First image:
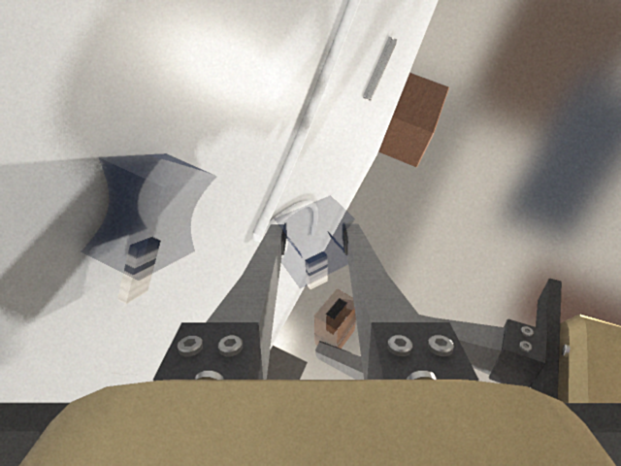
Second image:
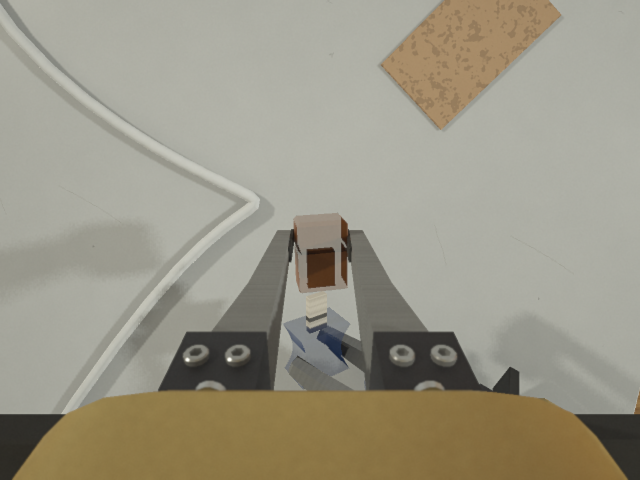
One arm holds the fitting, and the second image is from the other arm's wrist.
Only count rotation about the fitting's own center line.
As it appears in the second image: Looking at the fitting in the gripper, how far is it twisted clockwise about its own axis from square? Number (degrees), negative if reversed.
30.8
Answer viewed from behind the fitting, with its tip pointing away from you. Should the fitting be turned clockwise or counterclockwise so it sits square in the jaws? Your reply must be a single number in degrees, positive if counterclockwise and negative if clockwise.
-30.8
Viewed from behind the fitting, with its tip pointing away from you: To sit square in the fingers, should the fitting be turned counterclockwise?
No
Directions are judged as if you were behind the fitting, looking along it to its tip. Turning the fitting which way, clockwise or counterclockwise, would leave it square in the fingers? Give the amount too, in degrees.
30.8 degrees clockwise
